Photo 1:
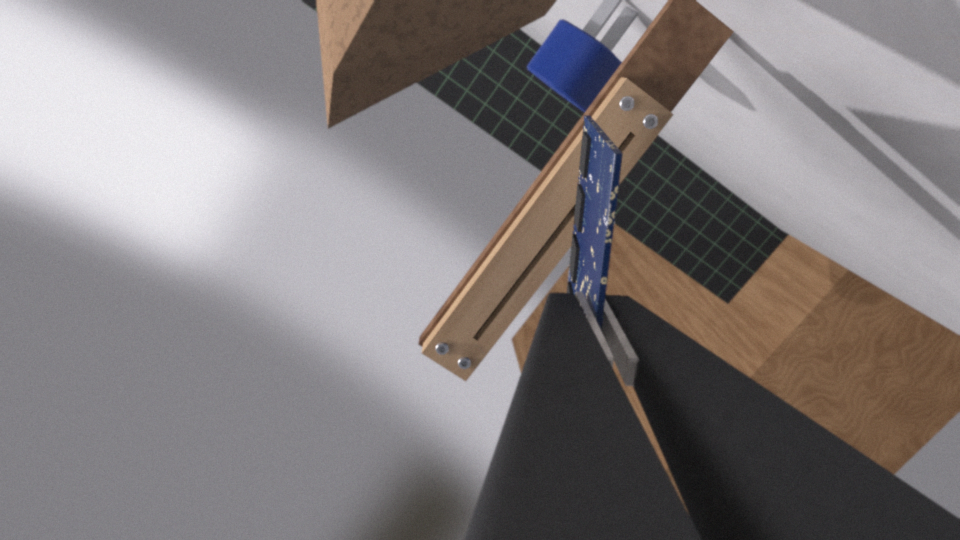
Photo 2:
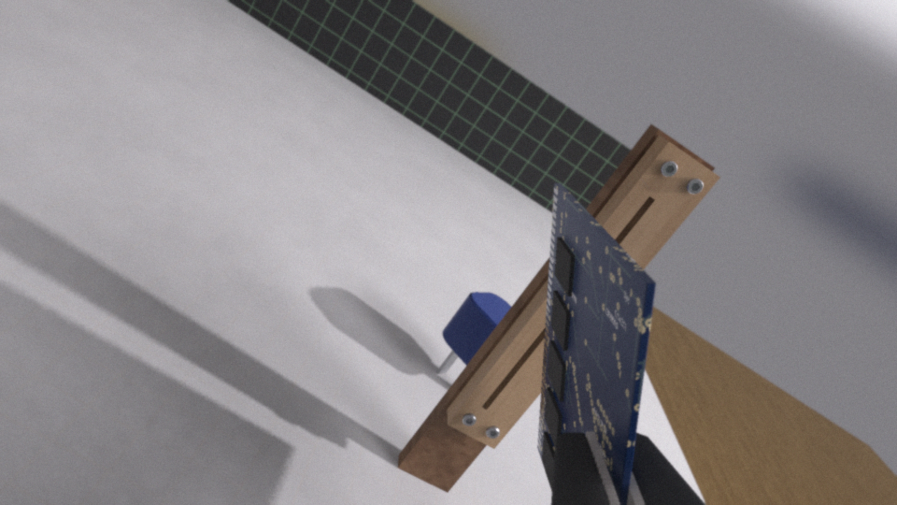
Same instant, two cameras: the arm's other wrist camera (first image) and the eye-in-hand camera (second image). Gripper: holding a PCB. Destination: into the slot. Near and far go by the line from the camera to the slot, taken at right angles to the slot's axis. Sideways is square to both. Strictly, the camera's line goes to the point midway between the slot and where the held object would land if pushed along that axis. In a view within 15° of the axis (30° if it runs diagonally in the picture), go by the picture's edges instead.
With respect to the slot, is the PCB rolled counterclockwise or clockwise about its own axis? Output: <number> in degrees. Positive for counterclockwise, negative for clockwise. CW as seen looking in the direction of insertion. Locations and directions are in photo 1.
32

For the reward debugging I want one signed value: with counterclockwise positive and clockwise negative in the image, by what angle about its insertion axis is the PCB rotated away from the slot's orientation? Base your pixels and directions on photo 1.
32°

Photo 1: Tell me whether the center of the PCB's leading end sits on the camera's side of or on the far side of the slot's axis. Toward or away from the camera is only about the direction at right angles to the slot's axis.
Far side

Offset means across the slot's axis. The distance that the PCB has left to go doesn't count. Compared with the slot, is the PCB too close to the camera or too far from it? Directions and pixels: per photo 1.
Too far

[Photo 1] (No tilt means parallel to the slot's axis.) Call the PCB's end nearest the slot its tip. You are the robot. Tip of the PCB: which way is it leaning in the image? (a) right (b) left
a

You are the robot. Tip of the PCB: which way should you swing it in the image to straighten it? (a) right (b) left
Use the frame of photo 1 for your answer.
b

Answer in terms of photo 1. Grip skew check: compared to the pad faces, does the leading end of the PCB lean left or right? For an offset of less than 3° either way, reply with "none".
Right
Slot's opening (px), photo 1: x=550, y=241
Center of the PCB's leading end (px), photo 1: x=573, y=253
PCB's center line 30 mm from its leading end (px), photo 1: x=582, y=289
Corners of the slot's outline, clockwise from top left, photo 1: x=627, y=135, x=632, y=139, x=480, y=337, x=475, y=334
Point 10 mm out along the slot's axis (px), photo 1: x=554, y=250
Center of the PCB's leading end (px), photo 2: x=547, y=325
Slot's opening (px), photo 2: x=562, y=310
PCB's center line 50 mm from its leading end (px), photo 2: x=604, y=442
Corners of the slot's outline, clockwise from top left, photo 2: x=646, y=200, x=651, y=204, x=489, y=406, x=483, y=403
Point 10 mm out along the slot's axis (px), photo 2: x=568, y=328
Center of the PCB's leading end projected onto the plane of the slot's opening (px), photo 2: x=542, y=308
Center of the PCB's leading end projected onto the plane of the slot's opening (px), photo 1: x=568, y=244
